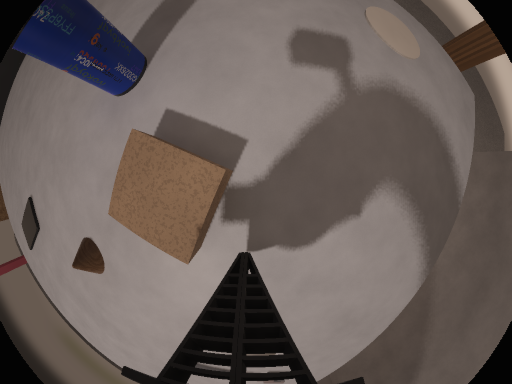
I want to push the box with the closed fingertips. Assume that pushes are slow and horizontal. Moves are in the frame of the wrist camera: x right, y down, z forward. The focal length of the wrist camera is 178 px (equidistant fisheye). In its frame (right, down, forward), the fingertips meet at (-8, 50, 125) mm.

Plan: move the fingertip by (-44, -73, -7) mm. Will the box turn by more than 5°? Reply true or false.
true
